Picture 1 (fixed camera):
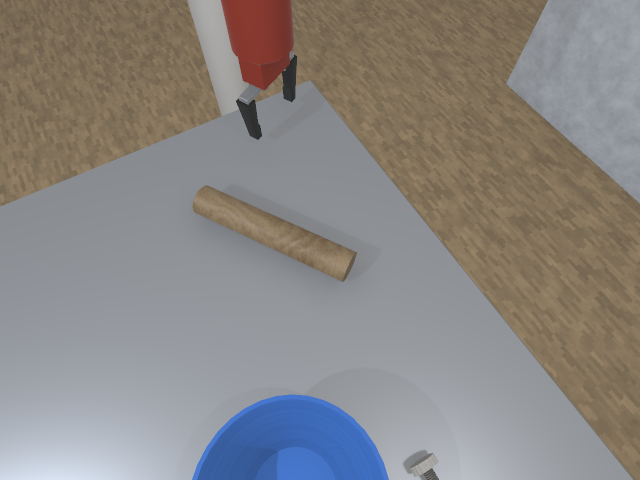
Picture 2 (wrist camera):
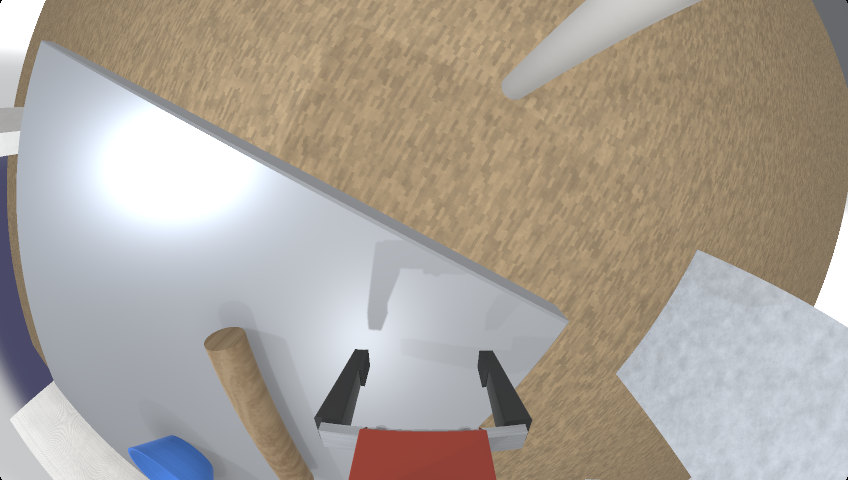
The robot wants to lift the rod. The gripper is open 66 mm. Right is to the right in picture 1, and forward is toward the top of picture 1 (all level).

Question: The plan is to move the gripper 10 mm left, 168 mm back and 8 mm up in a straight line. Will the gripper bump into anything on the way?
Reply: Yes
